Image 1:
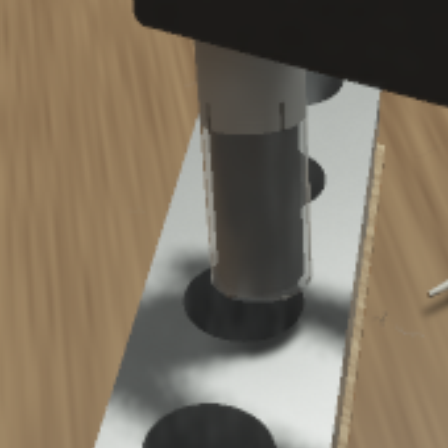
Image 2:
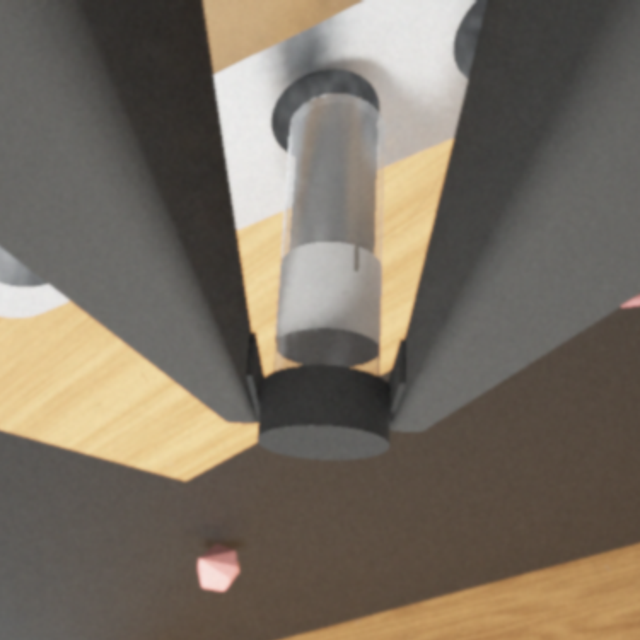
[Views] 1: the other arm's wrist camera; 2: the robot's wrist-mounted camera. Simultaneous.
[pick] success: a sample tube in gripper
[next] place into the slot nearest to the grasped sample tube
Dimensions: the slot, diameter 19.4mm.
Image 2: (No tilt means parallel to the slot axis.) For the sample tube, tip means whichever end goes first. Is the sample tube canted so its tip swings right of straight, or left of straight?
Right
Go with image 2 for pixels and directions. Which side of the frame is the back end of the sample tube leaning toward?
Left
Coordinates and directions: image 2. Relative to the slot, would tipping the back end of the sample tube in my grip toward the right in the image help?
Yes
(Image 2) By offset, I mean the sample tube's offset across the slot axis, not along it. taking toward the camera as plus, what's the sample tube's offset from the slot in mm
+3.5 mm
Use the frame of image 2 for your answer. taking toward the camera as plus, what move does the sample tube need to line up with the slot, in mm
-3.5 mm
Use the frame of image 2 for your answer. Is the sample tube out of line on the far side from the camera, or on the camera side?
On the camera side, 3.5 mm.
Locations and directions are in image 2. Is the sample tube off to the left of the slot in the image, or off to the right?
It's off to the right.
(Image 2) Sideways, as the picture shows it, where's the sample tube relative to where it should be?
Too far right
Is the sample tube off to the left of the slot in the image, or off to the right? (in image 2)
It's off to the right.
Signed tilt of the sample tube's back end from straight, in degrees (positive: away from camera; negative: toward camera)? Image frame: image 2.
+8°
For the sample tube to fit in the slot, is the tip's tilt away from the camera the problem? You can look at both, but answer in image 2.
No
